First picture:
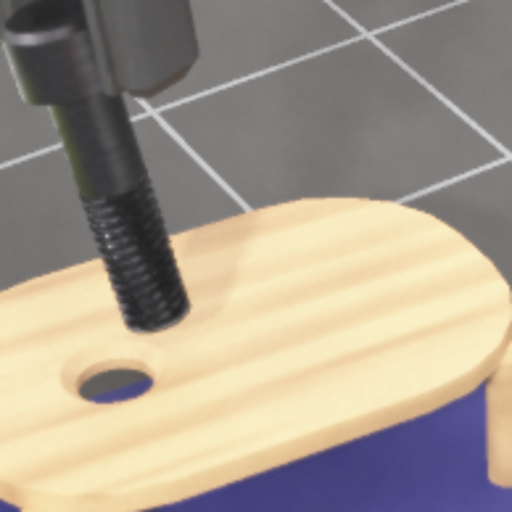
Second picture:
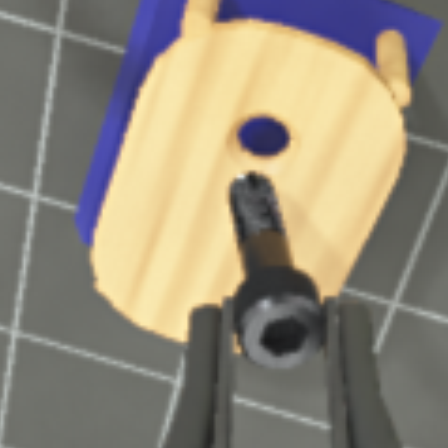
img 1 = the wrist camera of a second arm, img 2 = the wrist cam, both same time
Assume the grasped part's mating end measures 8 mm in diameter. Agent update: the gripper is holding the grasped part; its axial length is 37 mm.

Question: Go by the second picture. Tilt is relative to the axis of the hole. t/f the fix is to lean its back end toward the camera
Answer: false

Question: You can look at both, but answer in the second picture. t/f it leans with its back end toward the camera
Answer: true

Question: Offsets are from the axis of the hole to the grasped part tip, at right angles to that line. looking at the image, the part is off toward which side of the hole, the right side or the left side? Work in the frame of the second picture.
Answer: the left side

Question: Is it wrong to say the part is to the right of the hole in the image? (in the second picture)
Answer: Yes

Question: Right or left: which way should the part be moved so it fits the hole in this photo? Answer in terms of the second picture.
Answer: right

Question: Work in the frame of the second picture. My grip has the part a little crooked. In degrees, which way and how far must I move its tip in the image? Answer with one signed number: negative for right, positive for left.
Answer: -10°

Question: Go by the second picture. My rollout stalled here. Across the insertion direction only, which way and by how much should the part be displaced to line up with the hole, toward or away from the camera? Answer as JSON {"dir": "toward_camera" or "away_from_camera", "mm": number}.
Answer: {"dir": "toward_camera", "mm": 6.0}

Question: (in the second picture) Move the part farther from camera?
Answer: No

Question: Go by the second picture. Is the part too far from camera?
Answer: Yes
